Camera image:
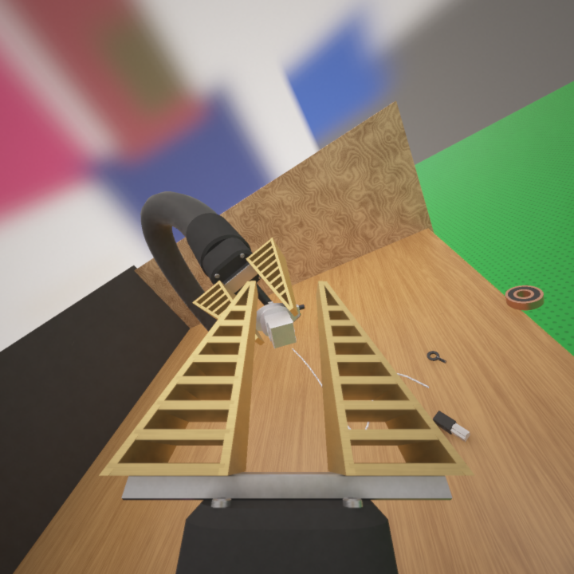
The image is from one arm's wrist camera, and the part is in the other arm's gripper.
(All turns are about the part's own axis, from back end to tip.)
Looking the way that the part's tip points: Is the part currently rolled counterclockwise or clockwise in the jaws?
Counterclockwise
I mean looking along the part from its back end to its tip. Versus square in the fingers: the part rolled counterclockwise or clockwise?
Counterclockwise
